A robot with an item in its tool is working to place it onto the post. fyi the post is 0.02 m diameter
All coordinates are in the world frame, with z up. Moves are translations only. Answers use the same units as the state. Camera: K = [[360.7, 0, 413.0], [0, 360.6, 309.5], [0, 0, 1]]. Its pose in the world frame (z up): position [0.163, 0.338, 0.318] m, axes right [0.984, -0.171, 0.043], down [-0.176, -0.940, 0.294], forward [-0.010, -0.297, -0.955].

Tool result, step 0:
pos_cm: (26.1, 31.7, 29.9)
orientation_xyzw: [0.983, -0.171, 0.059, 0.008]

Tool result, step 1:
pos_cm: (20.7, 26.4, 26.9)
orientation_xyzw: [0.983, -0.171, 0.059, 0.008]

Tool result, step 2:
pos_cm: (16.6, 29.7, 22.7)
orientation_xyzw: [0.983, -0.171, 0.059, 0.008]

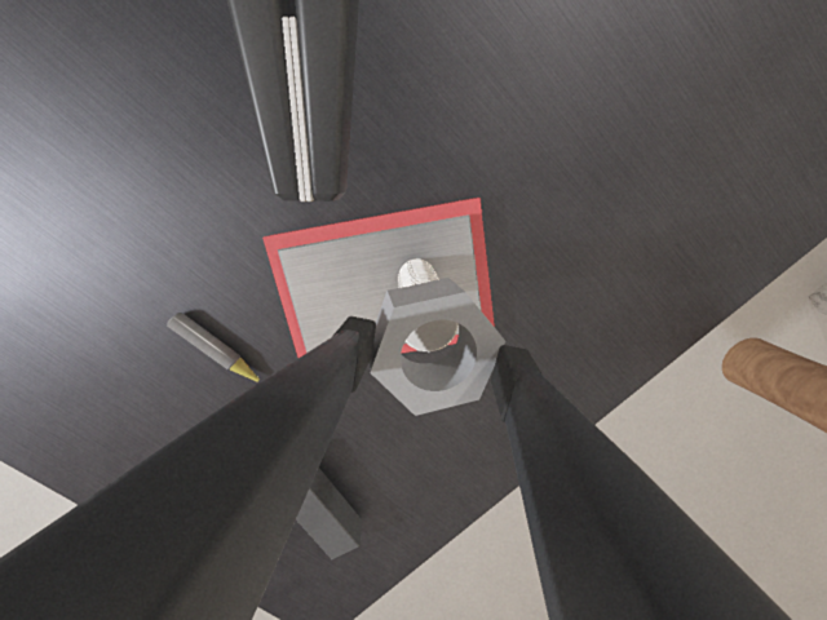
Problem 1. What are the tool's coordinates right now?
(16.6, 29.7, 22.7)
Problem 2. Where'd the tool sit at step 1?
(20.7, 26.4, 26.9)
